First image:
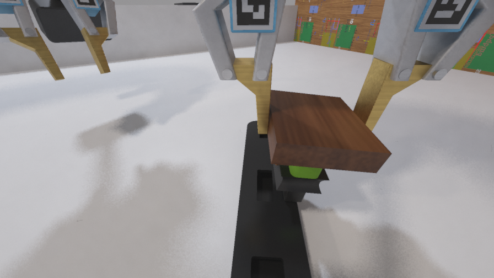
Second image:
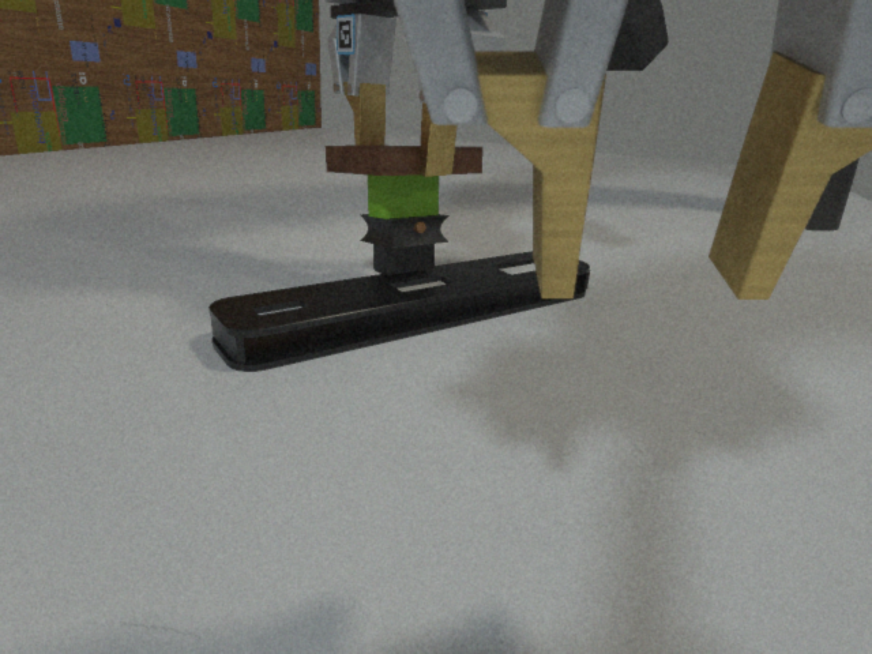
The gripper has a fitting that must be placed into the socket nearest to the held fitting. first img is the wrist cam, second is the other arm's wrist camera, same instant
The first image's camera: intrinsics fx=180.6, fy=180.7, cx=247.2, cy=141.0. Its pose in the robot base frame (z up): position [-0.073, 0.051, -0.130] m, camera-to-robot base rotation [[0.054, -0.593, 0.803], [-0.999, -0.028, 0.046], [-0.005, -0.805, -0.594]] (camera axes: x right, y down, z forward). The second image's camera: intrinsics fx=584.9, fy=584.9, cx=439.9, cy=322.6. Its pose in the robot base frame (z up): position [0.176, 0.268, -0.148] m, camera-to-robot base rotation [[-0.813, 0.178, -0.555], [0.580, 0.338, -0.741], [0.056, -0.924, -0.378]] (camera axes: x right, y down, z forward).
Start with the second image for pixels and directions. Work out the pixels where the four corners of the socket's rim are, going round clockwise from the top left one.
(388, 284), (440, 275), (455, 282), (402, 291)
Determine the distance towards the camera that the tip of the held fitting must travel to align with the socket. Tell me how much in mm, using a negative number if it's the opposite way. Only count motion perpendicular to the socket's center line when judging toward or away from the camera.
15.7
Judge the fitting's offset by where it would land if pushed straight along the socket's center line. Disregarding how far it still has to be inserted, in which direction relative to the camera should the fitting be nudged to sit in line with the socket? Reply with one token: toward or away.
toward
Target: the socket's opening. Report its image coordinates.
(422, 283)
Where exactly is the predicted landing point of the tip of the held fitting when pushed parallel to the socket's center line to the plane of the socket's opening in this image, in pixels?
(404, 272)
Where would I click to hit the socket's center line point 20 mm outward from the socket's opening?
(424, 243)
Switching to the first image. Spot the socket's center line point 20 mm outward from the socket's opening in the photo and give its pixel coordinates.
(266, 165)
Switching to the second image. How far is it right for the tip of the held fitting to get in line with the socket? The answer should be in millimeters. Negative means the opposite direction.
9.2
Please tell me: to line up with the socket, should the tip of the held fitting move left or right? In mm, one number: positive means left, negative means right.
-9.2
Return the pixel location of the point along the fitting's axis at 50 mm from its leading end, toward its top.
(403, 169)
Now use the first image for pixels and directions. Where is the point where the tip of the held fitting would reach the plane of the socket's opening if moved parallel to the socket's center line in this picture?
(288, 186)
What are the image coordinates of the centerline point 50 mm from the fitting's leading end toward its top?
(309, 130)
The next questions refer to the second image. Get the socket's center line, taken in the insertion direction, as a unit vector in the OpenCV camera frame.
[-0.06, 0.92, 0.38]
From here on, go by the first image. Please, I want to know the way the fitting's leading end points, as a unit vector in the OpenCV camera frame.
[-0.10, 0.78, 0.61]
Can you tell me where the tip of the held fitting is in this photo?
(289, 184)
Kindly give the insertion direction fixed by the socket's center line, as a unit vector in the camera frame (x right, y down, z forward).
[0.01, 0.80, 0.59]
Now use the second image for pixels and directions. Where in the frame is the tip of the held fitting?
(404, 270)
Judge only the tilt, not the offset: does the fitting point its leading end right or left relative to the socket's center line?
Right
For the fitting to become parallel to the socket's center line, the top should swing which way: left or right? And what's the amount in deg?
Right, 3°
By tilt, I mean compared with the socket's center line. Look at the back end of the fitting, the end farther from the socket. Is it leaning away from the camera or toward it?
Away
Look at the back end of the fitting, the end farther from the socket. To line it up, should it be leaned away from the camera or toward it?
Toward it
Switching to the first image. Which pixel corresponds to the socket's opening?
(265, 184)
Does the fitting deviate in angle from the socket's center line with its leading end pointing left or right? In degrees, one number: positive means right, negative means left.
-6
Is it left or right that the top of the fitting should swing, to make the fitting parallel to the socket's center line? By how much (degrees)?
Left, 6°
